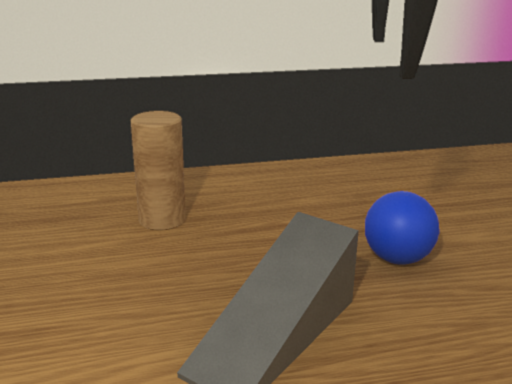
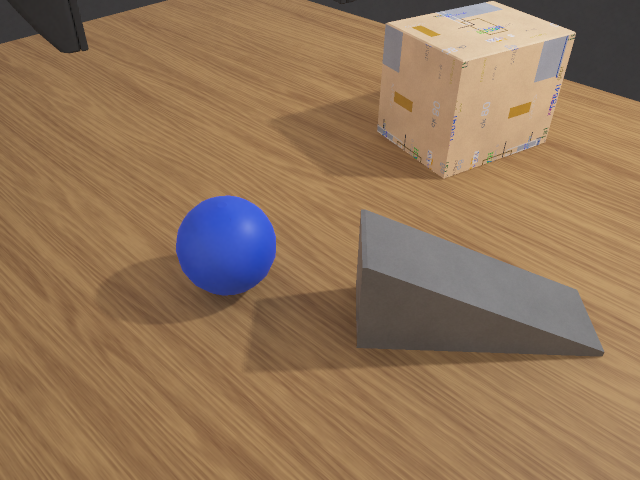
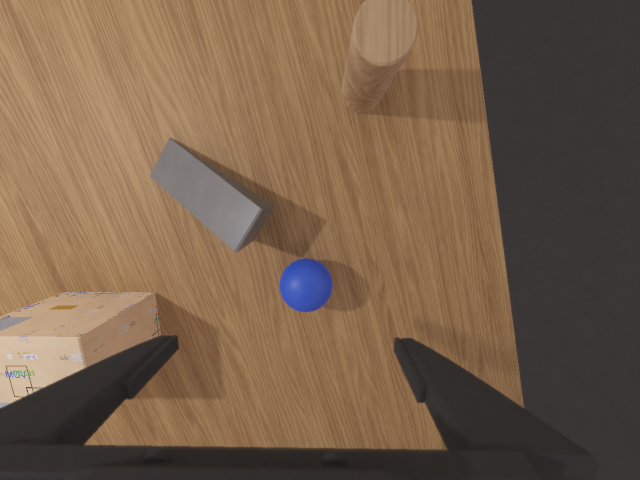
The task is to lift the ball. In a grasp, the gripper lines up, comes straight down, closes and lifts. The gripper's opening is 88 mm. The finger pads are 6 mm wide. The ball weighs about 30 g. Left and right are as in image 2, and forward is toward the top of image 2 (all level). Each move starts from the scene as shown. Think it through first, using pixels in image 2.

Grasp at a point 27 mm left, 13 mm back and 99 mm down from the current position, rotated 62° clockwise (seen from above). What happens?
Open fingertips: (100, 237) and (262, 311)
Their height above the table: 31 mm
Way in: clear.
Between the pads: nothing. They close 8 mm to the side of it.
Answer: The fingers miss it, and close on air.

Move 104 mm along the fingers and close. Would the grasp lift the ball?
Open fingertips: (147, 297) and (330, 230)
Their height above the table: 25 mm
Way in: clear.
The fingers overlap it by 15 mm from their tips.
They meet a corner or a slope.
That's too steep for friction to hold.
Answer: No.
